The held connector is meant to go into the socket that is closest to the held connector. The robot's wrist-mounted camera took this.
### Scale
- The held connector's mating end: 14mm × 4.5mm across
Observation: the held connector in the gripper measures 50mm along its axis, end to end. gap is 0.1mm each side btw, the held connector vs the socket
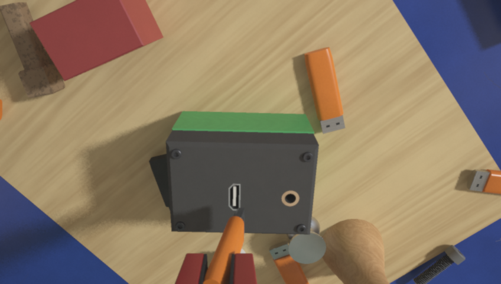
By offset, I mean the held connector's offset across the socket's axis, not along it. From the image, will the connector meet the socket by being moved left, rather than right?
Yes
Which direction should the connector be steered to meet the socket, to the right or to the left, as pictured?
It should be steered to the left.
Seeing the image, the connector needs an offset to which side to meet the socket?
The left
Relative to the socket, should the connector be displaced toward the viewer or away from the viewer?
Toward the viewer
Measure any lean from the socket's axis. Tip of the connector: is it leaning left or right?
Right.
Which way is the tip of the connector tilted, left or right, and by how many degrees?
Right, 10 degrees
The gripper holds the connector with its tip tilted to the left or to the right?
The tip is tilted to the right.
